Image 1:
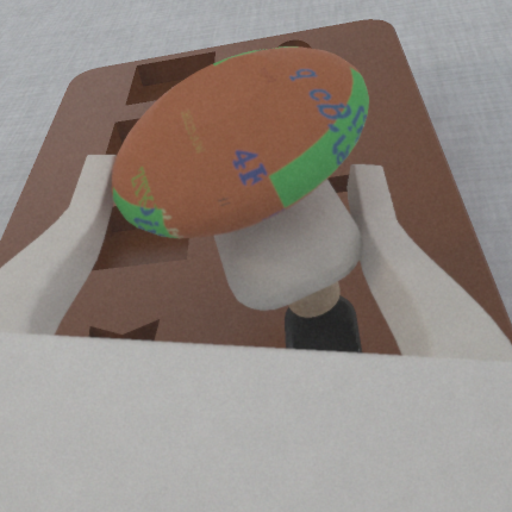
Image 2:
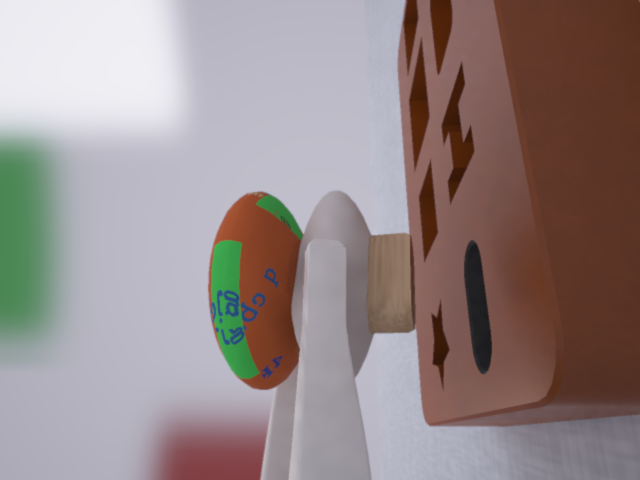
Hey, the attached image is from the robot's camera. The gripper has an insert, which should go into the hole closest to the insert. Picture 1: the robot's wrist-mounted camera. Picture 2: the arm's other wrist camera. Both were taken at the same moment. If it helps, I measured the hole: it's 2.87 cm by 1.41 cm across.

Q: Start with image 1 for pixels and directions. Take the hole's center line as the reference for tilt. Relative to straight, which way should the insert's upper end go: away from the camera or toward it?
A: Its upper end should go toward the camera.
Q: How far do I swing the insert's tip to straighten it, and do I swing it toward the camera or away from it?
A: 2°, away from the camera
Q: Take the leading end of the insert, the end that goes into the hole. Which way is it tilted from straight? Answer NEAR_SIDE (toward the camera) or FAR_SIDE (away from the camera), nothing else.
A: NEAR_SIDE
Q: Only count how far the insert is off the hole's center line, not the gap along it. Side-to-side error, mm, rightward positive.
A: -1.2 mm
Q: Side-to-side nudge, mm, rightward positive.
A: 1.2 mm
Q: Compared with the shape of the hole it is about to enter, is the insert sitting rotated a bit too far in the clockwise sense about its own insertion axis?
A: No
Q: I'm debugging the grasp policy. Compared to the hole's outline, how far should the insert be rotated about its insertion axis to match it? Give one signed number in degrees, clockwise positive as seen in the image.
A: 14°
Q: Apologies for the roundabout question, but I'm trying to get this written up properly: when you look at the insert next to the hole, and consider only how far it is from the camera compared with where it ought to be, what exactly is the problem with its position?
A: It's too far from the camera
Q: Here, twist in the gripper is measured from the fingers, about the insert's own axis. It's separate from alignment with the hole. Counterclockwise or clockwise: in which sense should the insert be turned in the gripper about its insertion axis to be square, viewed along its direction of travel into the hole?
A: Clockwise
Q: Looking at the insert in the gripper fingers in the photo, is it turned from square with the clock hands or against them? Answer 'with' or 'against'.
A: against
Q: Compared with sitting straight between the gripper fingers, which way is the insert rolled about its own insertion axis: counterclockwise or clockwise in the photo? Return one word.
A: counterclockwise
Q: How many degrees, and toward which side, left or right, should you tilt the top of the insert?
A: 13 degrees, right
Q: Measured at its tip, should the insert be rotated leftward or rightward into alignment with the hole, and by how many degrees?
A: Leftward, 13°
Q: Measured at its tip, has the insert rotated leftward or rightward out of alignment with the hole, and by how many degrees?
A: Rightward, 13°
